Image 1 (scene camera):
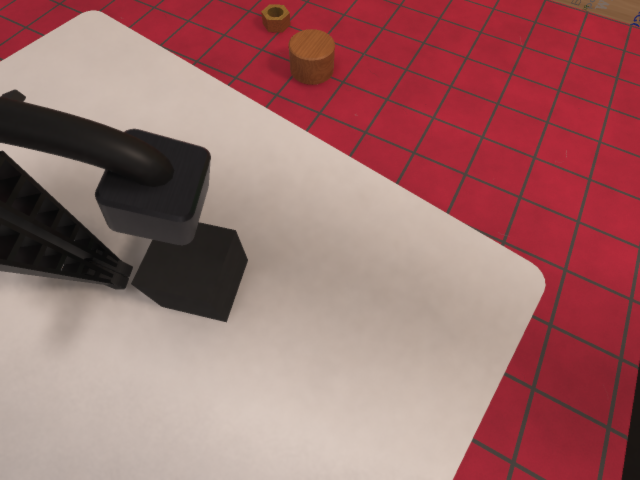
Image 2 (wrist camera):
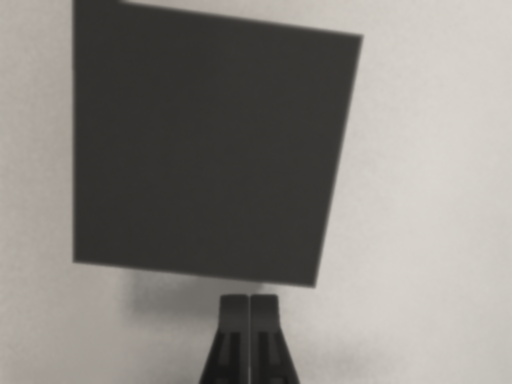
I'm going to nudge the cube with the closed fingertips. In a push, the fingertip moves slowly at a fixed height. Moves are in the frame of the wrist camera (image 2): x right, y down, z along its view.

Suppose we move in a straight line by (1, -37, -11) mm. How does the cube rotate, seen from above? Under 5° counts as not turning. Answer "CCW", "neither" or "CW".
CCW
